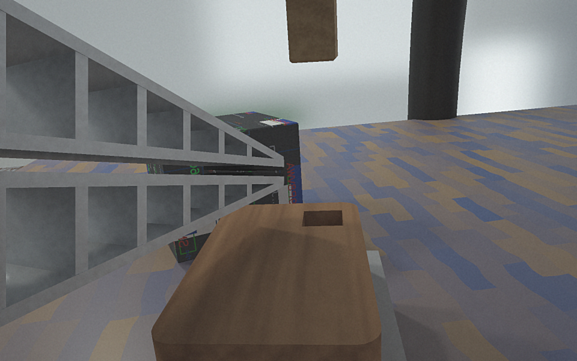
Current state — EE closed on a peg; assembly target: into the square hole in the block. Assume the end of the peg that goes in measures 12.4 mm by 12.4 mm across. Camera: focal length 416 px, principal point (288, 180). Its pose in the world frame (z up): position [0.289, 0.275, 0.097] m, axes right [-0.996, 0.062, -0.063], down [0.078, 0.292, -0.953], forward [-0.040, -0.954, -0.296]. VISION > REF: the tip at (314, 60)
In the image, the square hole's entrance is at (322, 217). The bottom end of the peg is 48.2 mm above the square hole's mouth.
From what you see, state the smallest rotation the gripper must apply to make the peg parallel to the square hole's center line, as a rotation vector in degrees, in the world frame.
[2, 0, 0]

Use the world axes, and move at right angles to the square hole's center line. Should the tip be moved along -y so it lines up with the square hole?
yes

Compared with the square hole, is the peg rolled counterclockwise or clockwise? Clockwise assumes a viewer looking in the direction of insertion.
clockwise

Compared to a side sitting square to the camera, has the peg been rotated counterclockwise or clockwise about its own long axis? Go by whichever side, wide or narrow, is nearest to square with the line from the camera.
clockwise

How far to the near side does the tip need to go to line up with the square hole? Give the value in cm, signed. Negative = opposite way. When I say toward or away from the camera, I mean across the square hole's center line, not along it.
-0.16

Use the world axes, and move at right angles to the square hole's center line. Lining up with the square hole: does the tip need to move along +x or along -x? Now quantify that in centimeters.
0.06 cm -x

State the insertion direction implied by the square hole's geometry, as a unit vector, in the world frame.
[0.00, 0.00, -1.00]

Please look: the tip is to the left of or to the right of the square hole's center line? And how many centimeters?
0.04 cm left

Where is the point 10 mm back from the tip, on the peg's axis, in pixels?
(313, 22)

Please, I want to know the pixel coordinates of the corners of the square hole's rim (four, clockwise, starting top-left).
(303, 211), (342, 210), (343, 225), (301, 226)

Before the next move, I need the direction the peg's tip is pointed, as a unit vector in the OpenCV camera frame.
[0.07, 0.94, 0.33]

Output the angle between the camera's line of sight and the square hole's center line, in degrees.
67

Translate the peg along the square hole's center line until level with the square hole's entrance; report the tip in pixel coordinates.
(321, 220)
